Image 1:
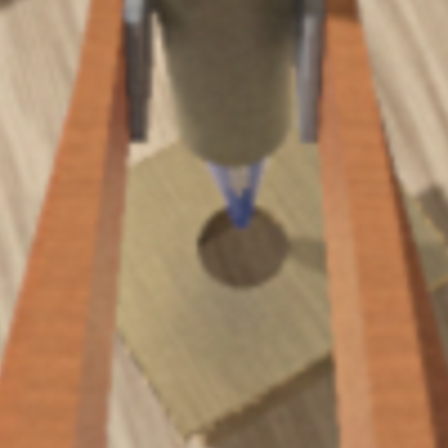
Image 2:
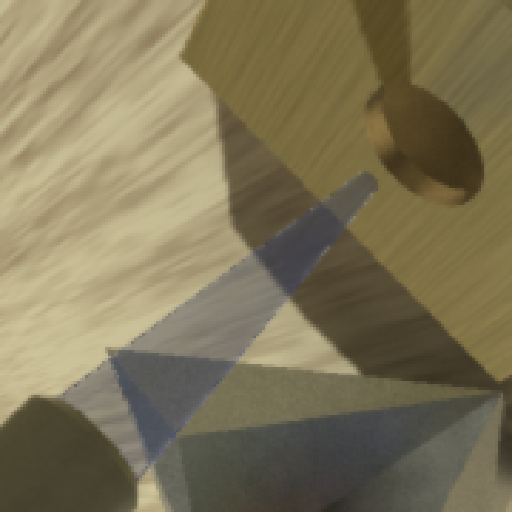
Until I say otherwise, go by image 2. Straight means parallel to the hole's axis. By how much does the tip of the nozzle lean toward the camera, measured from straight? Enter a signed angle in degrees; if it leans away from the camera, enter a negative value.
2°

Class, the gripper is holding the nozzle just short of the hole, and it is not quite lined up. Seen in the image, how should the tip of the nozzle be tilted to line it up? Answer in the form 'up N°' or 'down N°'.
down 2°

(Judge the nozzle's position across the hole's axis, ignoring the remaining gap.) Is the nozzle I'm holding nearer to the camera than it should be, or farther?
It's farther than it should be.

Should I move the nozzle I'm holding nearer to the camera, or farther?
I should move it nearer.

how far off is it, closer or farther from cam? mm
farther, 2 mm
